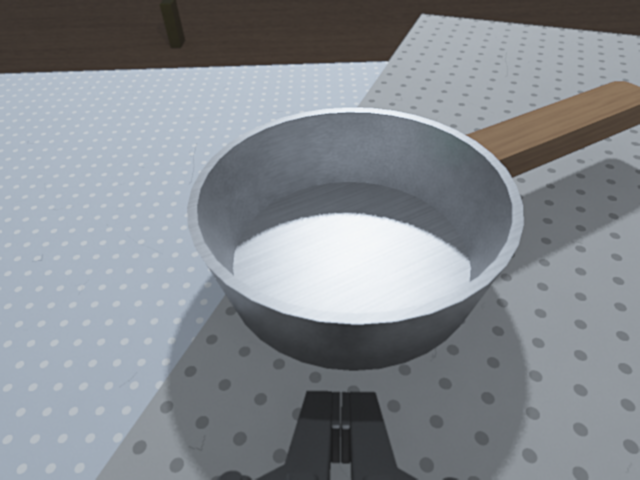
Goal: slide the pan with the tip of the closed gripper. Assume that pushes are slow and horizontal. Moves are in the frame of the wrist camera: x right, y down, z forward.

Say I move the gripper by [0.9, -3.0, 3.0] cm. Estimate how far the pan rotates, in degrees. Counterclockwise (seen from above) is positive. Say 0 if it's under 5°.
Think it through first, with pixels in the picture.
The push goes from [340, 407] to [361, 300].
In the picture, it goes mostly up.
The center of mass is at [370, 227]. Projected to the push's height, it's at [369, 242].
The push's line passes through the center of mass.
Pushing up, through the center of mass, slides it with almost no turn.
Answer: 0
